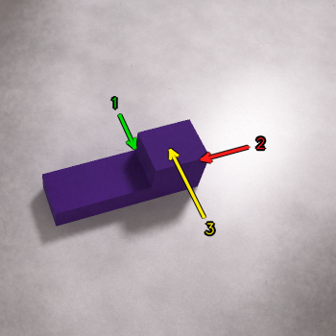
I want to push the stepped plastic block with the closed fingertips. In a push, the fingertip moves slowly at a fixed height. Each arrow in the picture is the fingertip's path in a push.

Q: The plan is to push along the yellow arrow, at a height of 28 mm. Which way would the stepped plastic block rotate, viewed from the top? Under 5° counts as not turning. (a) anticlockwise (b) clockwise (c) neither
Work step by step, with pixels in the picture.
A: The push goes from [203, 216] to [170, 150].
In the picture, it goes mostly up.
The center of mass is at [135, 172]. Projected to the push's height, it's at [138, 160].
The push's line passes right of the center of mass.
Pushing up, right of the center of mass, turns it counterclockwise.
Answer: a
